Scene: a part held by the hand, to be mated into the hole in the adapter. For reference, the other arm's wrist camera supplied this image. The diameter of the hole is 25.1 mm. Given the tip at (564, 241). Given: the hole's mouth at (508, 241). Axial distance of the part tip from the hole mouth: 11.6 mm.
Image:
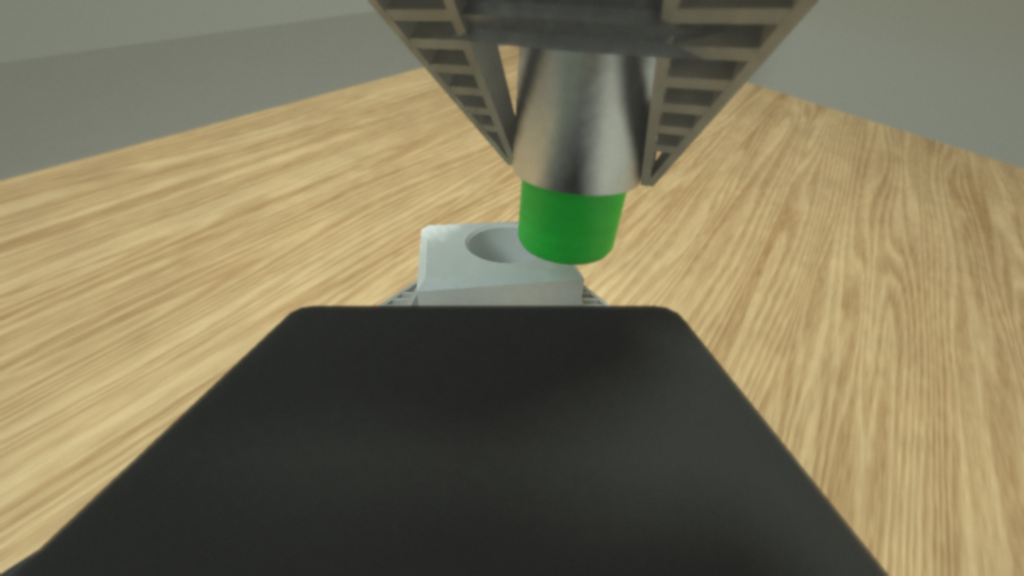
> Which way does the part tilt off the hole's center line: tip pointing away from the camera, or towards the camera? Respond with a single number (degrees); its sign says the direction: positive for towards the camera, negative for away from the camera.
-1.5
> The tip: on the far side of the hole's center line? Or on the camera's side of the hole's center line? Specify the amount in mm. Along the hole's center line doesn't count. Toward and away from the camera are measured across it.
camera's side, 21.1 mm
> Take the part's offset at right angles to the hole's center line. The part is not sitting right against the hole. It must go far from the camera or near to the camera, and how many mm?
Far from the camera, by 21.1 mm.
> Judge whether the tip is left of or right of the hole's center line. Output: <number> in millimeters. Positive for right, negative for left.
+15.3
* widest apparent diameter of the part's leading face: 91 px
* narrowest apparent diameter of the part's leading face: 42 px
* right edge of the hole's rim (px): (548, 243)
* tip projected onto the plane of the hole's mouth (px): (560, 280)
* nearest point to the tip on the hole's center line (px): (509, 205)
